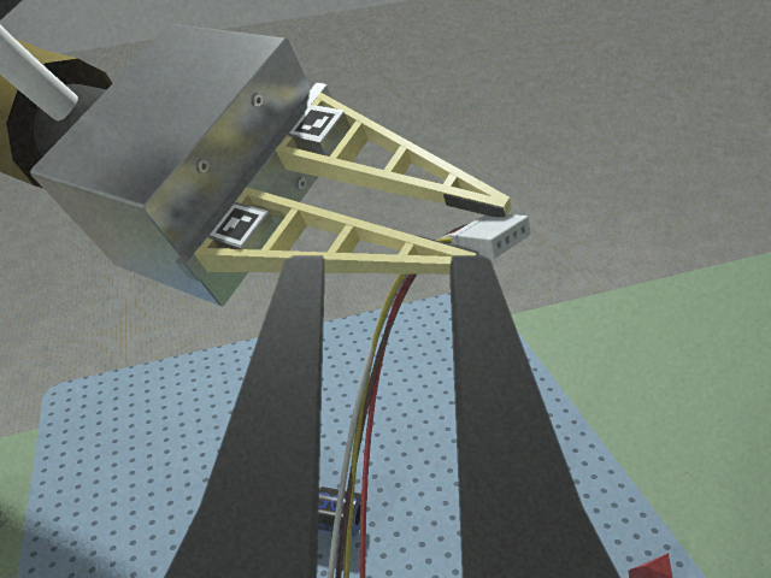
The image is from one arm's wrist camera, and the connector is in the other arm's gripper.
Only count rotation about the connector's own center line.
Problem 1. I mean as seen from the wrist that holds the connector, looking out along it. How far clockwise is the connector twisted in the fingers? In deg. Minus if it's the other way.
-26
